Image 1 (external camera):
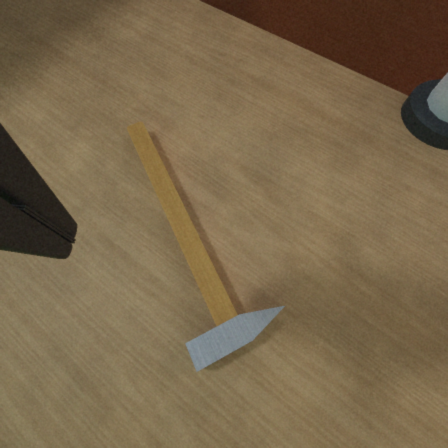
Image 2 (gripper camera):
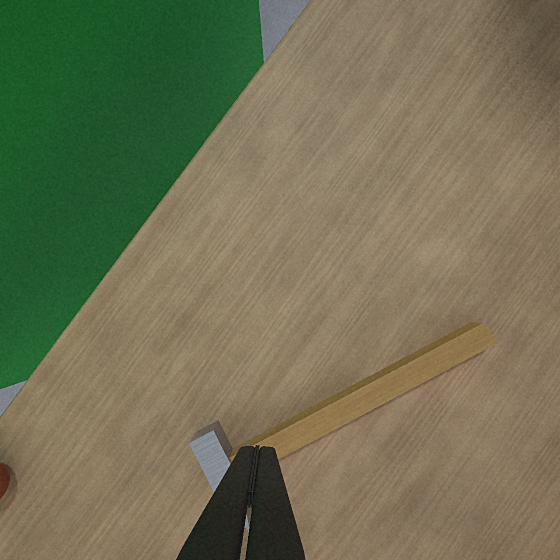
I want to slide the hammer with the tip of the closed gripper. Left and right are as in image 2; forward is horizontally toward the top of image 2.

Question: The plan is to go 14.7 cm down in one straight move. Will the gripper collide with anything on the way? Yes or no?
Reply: Yes
